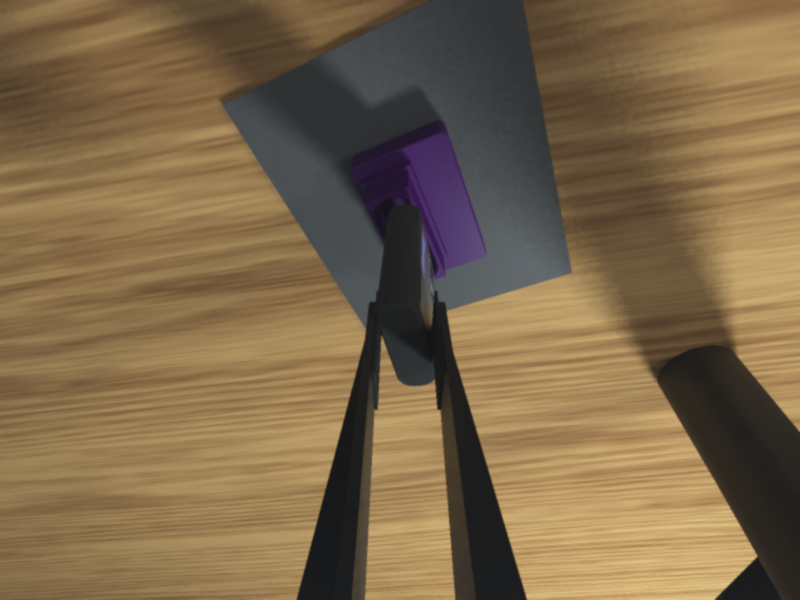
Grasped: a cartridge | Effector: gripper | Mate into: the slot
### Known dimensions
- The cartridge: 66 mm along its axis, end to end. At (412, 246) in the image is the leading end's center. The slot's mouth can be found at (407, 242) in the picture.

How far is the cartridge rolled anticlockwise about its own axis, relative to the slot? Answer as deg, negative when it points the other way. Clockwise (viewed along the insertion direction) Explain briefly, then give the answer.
Across its leading end, its midline runs from (398, 248) to (426, 244)
Matched to the slot, that would run from (399, 250) to (425, 242)
So it's rolled about 10° clockwise
=> -10

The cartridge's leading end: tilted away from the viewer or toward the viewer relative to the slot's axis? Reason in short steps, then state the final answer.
Leading end at (412, 246)
50 mm back along its center line: (408, 319)
If it were straight, that would be at (415, 314)
The difference has a component of 5.5 px away from the viewer
At about 1.87 px/mm, that's 5.5 / 1.87 = 2.9 mm
Its tail end leans asin(2.9 / 50) = 3° that way, so its leading end points toward the viewer
=> Toward

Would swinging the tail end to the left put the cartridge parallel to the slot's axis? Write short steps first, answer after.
Leading end at (412, 246)
50 mm back along its center line: (408, 319)
If it were straight, that would be at (415, 314)
The difference has a component of 6.4 px to the left
At about 2.51 px/mm, that's 6.4 / 2.51 = 2.5 mm
Its tail end leans asin(2.5 / 50) = 3° that way, so its leading end points to the right
=> No

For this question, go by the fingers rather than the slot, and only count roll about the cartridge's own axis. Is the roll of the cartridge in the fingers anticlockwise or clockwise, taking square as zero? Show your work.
Across its leading end, its midline runs from (398, 248) to (426, 244)
Square in the fingers, that would run from (398, 246) to (426, 246)
So it's rolled about 12° anticlockwise
=> Anticlockwise

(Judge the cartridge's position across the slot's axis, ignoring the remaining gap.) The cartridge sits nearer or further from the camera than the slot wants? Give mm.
Nearer, 1.1 mm.

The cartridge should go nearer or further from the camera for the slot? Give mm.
Further, 1.1 mm.

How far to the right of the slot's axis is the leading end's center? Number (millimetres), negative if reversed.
2.5

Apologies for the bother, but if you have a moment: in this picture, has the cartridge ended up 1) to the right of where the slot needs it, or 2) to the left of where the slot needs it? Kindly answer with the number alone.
1

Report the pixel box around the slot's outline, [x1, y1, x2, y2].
[376, 198, 435, 279]

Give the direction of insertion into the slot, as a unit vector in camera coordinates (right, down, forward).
[0.00, -0.65, 0.76]

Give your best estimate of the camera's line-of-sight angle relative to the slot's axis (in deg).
32

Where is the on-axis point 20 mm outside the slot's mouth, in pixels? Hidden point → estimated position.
(407, 265)

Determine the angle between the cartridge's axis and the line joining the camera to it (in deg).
36

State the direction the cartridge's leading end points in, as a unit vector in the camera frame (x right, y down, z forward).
[0.05, -0.69, 0.72]

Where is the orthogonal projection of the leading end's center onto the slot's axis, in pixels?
(407, 248)

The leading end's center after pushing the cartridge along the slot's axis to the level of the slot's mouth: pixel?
(412, 240)

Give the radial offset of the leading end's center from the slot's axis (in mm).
2.7
